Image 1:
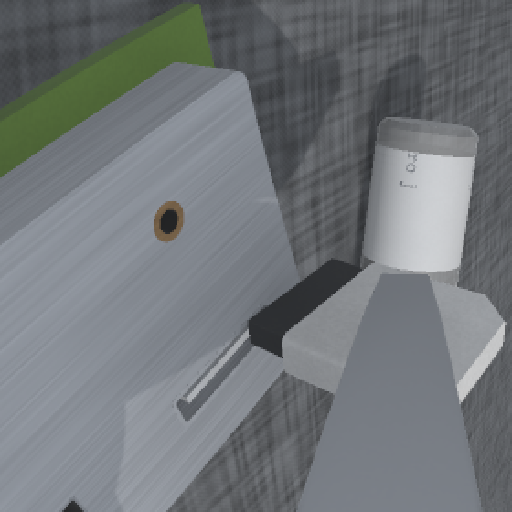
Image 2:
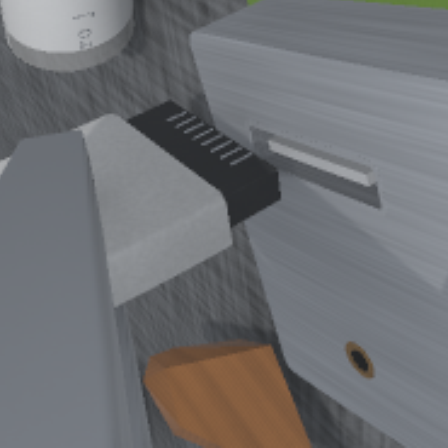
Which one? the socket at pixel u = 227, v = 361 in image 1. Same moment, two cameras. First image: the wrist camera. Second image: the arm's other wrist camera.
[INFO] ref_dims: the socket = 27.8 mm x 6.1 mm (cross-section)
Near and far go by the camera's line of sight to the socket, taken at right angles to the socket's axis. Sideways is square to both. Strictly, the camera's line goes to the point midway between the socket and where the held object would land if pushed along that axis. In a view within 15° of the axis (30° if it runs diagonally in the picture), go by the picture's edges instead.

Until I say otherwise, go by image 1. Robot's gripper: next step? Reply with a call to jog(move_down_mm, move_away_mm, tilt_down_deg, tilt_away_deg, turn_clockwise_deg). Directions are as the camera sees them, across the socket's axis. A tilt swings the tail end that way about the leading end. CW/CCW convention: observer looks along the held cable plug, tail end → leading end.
jog(16.5, -9.8, -2, 0, -13)
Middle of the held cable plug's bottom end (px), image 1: (293,298)
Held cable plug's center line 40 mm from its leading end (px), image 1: (477,364)
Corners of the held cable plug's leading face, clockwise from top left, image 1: (246,320), (332,257), (333,279), (249,344)
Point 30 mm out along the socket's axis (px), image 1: (366,419)
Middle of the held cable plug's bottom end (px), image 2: (222,146)
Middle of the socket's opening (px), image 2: (310,164)
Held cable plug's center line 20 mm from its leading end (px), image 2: (105,204)
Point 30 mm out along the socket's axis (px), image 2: (107,271)
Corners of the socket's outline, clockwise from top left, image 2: (248,124), (372,167), (383,210), (258,161)
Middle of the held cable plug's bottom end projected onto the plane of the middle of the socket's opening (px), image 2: (236,139)
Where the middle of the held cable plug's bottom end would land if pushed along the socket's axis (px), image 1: (283,295)

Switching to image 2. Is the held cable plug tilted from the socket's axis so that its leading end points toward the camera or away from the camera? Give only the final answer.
Away

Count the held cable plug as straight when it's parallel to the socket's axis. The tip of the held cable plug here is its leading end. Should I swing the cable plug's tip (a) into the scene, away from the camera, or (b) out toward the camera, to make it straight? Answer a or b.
b
